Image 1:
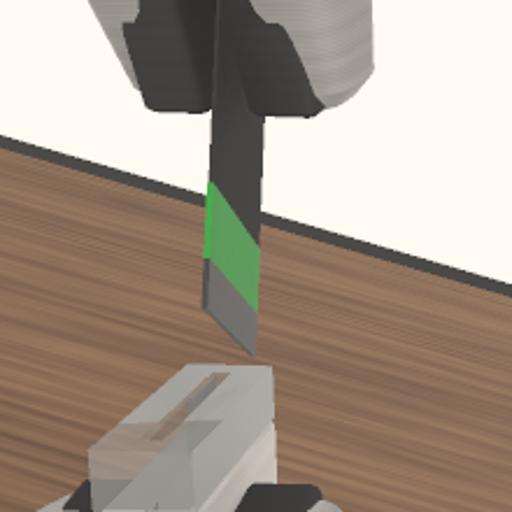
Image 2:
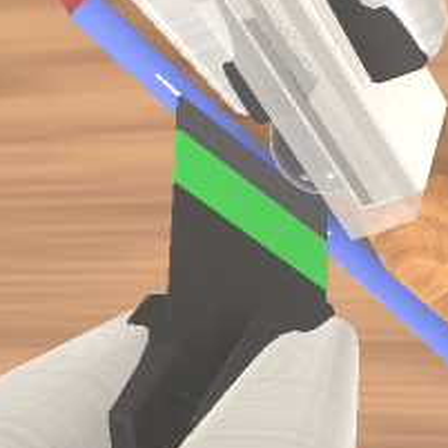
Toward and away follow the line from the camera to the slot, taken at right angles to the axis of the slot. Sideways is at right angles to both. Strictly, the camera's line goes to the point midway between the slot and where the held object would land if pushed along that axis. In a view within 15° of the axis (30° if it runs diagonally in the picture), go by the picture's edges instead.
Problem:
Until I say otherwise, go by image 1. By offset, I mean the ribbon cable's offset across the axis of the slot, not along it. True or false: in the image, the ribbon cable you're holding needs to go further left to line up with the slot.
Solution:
True

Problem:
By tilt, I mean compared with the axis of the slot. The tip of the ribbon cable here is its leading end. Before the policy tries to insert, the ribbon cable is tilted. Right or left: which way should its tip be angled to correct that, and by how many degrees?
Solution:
Right, 5.5 degrees

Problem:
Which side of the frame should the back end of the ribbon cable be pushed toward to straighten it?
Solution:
Left

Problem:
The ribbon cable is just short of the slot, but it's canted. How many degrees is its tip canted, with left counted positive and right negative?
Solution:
+5.5°

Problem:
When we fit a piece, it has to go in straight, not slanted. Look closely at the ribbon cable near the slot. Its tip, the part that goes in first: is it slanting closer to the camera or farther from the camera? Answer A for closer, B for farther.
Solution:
A

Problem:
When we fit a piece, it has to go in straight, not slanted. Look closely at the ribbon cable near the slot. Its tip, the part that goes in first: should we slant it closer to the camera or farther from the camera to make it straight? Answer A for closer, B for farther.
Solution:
B

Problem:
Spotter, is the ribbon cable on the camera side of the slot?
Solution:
Yes

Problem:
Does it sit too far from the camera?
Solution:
No.
